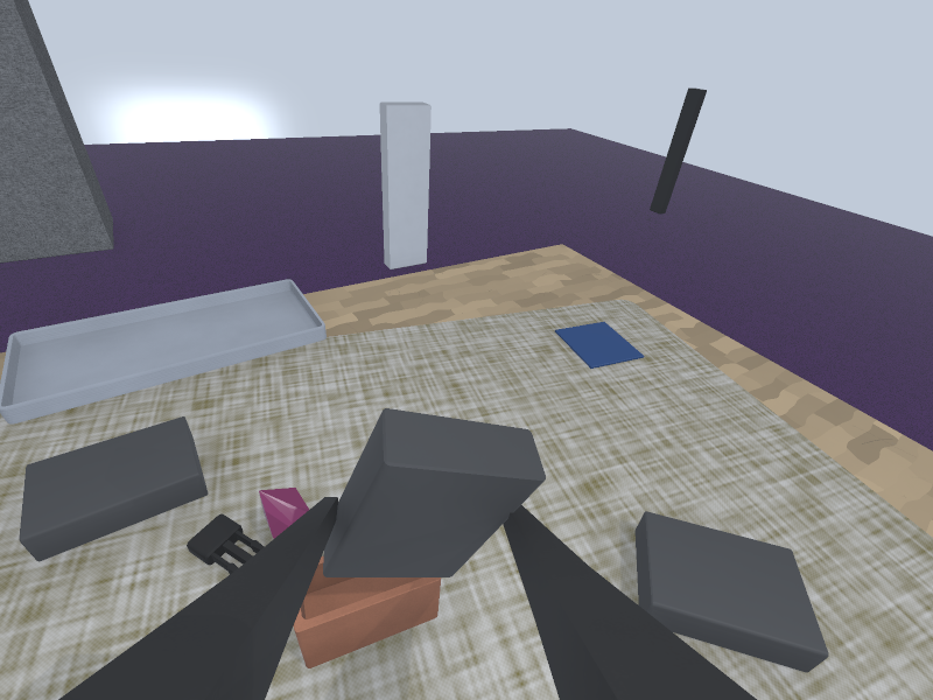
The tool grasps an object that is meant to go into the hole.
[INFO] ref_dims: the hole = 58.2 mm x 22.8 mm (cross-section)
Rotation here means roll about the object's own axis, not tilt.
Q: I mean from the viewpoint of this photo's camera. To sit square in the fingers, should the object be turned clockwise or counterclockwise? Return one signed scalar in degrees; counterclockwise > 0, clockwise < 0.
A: -7
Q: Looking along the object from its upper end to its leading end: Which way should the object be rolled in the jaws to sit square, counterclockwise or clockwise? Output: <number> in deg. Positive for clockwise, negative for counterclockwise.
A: +7
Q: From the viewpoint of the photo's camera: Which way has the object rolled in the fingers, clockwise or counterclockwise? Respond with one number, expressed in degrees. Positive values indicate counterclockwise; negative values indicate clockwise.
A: +7
